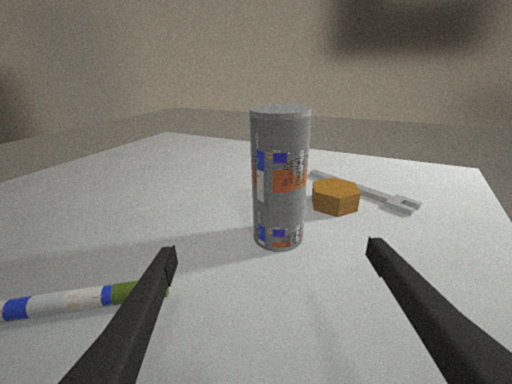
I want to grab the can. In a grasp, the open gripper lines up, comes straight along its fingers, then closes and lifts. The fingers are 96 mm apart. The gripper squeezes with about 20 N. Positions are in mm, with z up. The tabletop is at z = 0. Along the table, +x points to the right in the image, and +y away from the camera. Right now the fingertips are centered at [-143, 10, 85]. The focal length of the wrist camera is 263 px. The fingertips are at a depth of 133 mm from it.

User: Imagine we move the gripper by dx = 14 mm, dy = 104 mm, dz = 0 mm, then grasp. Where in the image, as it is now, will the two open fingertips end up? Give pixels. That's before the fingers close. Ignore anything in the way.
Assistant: [226, 173] and [337, 169]

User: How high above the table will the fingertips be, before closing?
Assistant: 85 mm

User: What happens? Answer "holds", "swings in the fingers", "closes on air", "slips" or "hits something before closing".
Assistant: slips
